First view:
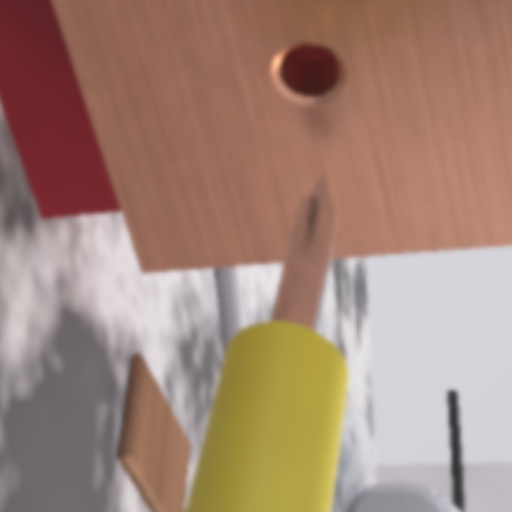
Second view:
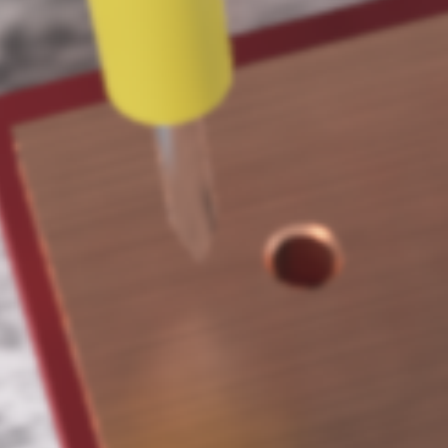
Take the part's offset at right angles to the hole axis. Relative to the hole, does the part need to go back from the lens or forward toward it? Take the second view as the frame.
Back from the lens, 2.3 mm.

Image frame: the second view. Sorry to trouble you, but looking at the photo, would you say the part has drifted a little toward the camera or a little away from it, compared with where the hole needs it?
toward

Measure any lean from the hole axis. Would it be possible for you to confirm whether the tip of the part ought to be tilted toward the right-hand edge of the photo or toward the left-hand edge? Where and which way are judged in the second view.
It ought to be tilted toward the left-hand edge.

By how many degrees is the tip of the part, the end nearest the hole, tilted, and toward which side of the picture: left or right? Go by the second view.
3° to the right

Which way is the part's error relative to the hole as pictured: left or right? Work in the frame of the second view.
Left

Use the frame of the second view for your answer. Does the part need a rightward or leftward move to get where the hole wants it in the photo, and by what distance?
Rightward, 8.6 mm

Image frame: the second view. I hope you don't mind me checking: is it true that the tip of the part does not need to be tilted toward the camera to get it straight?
Yes
